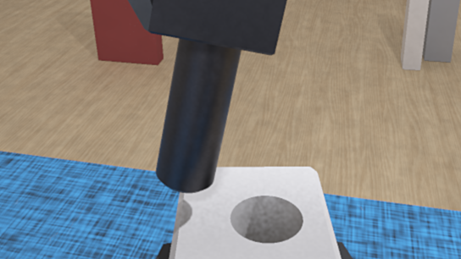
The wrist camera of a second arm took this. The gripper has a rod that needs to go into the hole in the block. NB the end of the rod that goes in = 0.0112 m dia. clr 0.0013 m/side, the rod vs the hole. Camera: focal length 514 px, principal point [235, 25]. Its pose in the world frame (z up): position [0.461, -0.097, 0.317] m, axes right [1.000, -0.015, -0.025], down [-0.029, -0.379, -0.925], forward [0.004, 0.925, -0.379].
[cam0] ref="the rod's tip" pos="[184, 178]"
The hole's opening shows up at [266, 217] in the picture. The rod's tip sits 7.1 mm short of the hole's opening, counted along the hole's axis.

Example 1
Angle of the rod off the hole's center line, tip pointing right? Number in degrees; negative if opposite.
-12
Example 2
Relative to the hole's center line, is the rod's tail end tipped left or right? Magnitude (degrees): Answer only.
right, 12 deg
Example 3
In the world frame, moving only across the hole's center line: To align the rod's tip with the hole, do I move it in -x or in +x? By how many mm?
+x, 15.5 mm
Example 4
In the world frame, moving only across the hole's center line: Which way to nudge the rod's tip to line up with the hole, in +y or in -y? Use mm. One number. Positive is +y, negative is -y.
-2.6
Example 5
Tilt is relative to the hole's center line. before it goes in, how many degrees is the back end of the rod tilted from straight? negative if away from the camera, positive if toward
-2°
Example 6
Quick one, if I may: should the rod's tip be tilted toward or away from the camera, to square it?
Away
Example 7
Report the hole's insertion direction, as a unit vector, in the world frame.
[-0.02, -0.08, -1.00]
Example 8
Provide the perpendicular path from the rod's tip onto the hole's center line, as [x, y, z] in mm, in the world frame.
[15.5, -2.6, -0.1]
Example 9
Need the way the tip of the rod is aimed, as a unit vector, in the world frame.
[-0.22, -0.11, -0.97]
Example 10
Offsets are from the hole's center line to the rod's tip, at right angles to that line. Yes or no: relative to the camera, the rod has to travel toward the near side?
Yes
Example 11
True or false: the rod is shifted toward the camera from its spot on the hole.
False
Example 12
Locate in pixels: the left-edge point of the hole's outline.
[230, 218]
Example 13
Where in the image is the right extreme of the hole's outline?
[302, 217]
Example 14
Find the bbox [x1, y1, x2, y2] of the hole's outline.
[230, 195, 303, 243]
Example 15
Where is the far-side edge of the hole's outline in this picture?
[263, 195]
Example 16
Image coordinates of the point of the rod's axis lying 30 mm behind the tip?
[213, 29]
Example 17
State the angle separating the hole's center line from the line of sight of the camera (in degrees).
52 deg
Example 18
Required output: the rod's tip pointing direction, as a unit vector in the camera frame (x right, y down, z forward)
[-0.19, 0.95, 0.26]
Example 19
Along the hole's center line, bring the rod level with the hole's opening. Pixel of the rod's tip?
[185, 210]
